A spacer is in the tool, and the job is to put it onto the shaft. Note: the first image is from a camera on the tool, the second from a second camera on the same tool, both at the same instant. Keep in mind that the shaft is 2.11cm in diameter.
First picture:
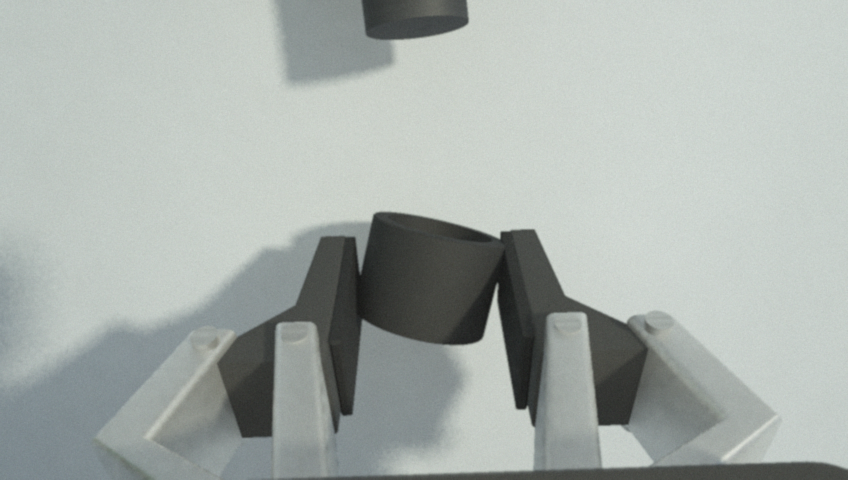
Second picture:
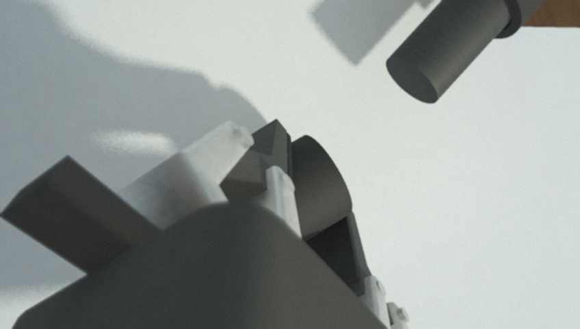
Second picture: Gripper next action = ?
Tilt the spacer's back end 16° right and 11° farther from the camera, pivoting on its leading end. Then push it straight on.
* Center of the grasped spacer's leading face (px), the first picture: (440,227)
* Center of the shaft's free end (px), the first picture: (417,28)
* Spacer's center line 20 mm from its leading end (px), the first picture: (419,316)
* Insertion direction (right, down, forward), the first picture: [-0.12, -0.98, -0.15]
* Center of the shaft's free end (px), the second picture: (410,81)
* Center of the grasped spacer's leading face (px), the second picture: (326,174)
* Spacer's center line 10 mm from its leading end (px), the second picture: (300,189)
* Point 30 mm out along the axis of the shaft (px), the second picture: (348,148)
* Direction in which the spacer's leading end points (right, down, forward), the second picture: [0.85, -0.49, 0.19]
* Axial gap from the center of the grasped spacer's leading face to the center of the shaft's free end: 40.9 mm
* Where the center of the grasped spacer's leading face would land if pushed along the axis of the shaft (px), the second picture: (411,81)
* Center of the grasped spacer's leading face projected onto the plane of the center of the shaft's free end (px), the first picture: (417,28)
